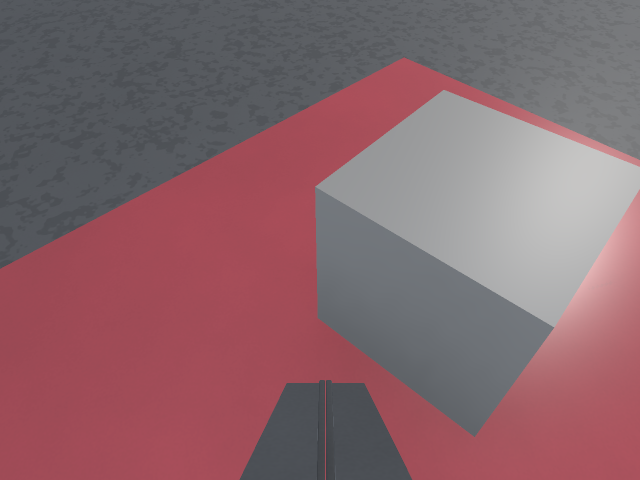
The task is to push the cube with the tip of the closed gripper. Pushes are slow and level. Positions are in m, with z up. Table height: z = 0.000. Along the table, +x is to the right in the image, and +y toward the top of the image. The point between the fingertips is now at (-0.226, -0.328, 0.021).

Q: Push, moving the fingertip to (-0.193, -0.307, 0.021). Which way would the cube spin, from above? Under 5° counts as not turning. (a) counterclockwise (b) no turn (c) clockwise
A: a

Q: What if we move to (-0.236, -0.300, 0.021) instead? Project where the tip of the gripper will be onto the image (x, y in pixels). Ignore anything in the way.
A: (284, 309)

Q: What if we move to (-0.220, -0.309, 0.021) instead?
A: (350, 341)

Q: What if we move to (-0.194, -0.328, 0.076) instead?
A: (577, 257)

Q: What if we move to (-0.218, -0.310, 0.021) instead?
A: (357, 344)

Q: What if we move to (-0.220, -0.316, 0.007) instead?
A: (346, 393)
